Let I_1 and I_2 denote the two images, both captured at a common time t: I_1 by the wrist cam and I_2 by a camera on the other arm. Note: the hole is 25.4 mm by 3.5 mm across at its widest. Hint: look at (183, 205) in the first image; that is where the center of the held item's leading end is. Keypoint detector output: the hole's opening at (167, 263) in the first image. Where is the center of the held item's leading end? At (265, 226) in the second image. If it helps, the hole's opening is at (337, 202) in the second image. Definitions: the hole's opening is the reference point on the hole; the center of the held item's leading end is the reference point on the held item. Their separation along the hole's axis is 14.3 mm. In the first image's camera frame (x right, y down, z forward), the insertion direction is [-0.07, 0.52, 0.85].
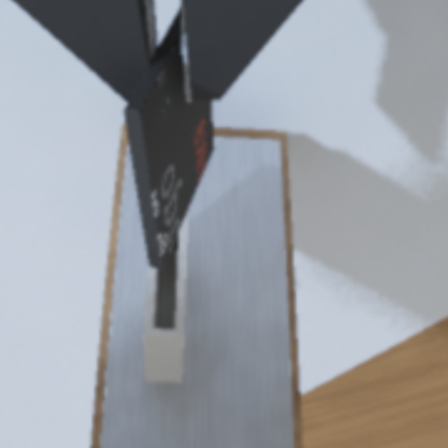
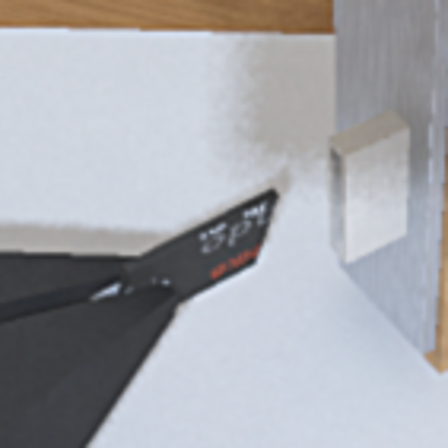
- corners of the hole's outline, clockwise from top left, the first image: (160, 204), (180, 205), (175, 329), (152, 328)
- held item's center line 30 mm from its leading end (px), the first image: (168, 55)
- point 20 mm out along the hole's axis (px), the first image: (169, 179)
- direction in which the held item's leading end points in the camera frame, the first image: [0.02, 0.47, 0.88]
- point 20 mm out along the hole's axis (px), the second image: (244, 246)
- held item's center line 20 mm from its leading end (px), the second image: (175, 273)
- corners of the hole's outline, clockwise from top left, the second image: (331, 146), (341, 157), (342, 255), (332, 244)
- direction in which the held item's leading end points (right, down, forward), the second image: [0.79, -0.45, 0.41]
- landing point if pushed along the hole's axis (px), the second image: (330, 195)
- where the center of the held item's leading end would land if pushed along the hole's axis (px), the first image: (180, 264)
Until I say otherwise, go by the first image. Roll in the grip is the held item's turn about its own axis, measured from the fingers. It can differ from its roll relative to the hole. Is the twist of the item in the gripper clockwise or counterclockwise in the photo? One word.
clockwise
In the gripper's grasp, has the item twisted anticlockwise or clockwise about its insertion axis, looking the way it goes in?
Clockwise
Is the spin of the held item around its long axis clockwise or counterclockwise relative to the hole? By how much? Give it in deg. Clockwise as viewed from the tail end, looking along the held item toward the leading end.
clockwise, 17 degrees
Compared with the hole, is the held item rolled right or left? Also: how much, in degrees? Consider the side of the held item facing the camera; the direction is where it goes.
left, 17 degrees
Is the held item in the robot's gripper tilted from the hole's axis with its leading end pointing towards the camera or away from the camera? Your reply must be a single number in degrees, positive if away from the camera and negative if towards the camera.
3
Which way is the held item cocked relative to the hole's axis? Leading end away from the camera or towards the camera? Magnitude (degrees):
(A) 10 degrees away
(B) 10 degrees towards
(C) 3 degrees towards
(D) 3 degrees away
D
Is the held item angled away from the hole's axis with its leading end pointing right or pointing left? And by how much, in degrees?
right, 5 degrees
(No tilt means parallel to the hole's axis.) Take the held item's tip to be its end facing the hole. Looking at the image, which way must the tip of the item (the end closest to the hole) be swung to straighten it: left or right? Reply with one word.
left
